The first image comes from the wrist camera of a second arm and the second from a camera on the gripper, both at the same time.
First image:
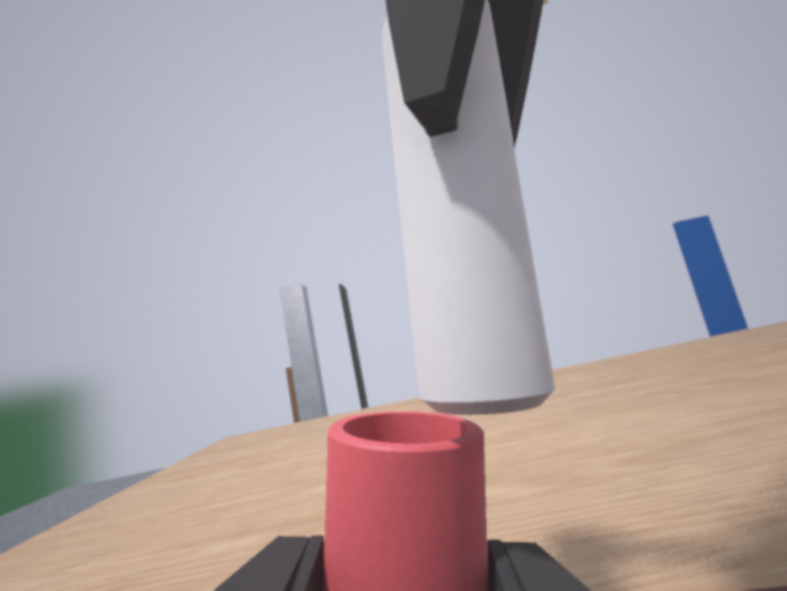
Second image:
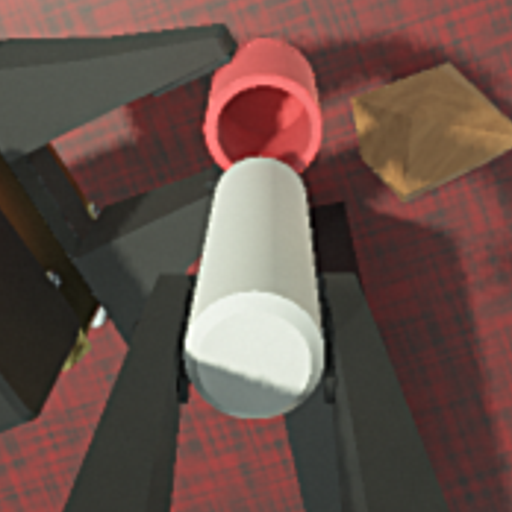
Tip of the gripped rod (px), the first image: (486, 405)
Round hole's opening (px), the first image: (405, 425)
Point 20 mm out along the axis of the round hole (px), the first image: (405, 309)
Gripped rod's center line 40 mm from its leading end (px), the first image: (453, 165)
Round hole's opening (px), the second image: (263, 130)
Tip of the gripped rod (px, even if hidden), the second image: (260, 197)
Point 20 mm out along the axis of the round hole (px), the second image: (263, 166)
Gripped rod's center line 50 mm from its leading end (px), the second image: (256, 302)
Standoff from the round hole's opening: 4.8 mm
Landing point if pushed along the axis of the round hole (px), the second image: (260, 188)
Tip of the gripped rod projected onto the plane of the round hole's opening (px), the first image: (487, 437)
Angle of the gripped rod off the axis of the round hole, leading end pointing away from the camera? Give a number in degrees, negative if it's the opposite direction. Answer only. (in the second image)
6
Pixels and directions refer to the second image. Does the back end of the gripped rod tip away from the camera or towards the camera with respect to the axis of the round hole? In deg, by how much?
Towards, 6 degrees
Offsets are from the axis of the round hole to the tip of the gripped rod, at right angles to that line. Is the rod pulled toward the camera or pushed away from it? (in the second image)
pushed
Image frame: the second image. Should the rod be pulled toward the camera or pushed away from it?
pulled
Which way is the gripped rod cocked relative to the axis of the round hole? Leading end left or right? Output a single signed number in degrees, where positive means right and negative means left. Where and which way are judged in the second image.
1
